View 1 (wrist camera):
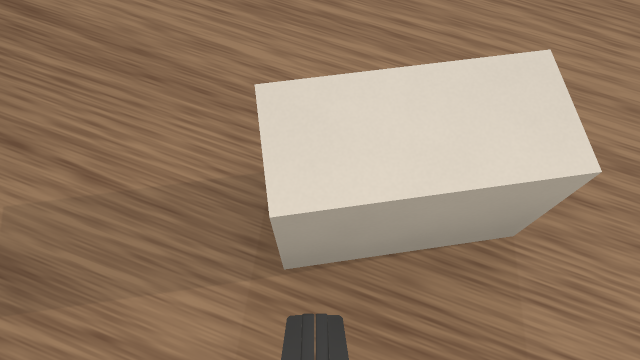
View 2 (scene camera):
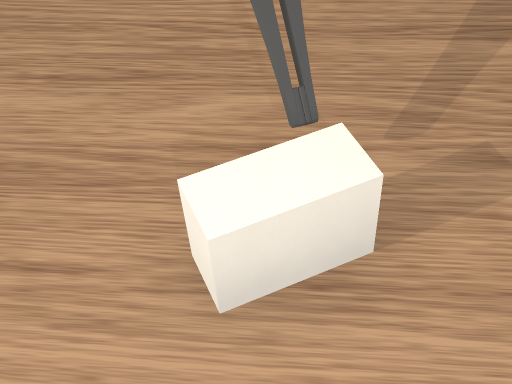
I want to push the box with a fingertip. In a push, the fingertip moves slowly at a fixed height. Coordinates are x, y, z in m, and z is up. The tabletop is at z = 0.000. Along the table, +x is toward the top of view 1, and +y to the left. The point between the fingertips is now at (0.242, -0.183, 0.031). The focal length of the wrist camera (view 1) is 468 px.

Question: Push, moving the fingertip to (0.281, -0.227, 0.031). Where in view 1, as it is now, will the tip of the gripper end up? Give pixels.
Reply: (495, 158)

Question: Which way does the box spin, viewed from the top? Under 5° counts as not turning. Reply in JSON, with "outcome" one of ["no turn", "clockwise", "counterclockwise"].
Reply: {"outcome": "counterclockwise"}
